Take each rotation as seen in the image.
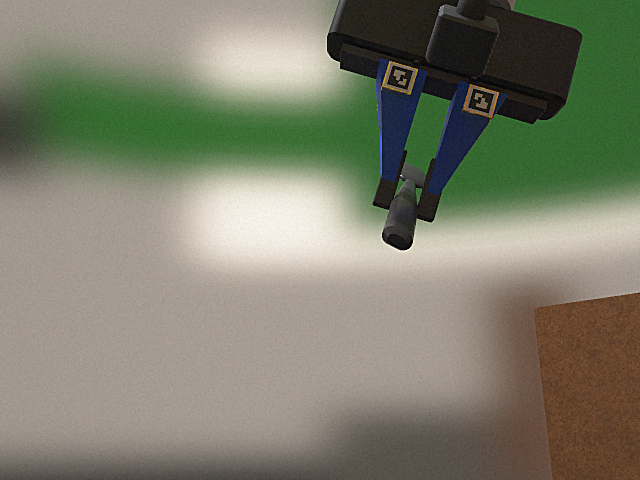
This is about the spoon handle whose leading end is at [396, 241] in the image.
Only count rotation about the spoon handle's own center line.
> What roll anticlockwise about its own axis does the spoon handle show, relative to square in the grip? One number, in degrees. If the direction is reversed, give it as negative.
-11
